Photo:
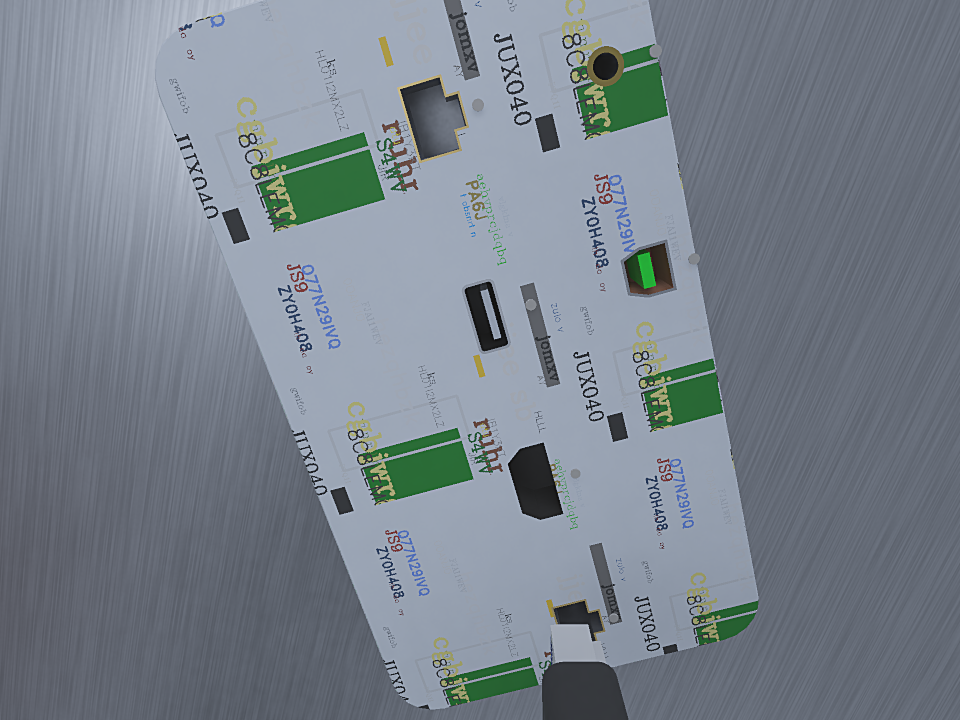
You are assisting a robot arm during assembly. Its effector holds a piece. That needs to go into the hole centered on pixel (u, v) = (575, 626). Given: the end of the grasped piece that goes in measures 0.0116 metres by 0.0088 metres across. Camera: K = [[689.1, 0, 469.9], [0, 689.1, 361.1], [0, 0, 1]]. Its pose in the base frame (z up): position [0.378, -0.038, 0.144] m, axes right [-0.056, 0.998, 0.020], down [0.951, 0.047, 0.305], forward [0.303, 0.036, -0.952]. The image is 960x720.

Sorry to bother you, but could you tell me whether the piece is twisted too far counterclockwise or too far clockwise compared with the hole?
Clockwise
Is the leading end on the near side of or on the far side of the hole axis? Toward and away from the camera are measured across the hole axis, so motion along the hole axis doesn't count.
Near side
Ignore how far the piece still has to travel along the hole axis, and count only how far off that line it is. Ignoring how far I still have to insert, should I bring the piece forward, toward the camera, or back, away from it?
I should bring it back.
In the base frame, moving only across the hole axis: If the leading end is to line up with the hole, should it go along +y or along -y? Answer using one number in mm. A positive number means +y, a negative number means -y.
6.3
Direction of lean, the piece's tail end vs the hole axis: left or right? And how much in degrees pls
1.6 degrees left
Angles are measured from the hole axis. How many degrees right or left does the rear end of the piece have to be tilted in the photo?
1.6° right.
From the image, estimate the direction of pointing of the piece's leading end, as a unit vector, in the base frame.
[0.11, 0.06, -0.99]
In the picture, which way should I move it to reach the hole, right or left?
right
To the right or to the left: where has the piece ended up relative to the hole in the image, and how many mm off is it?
To the left, 2.3 mm
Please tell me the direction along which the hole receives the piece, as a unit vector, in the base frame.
[0.00, 0.00, -1.00]
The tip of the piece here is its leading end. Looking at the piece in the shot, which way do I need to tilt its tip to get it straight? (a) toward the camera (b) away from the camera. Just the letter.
a
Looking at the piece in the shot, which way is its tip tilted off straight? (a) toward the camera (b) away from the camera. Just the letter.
b
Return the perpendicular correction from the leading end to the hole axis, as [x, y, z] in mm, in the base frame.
[13.0, 6.3, 0.0]
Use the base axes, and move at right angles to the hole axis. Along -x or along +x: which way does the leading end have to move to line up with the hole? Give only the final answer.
+x
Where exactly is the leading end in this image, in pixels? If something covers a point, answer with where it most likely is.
[569, 653]
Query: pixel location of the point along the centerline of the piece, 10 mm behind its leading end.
[575, 690]
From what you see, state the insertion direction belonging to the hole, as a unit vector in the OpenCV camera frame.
[-0.02, -0.30, 0.95]
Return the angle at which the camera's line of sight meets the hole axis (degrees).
39.8
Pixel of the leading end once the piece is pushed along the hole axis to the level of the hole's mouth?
[551, 574]
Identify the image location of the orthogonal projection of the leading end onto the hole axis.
[596, 712]
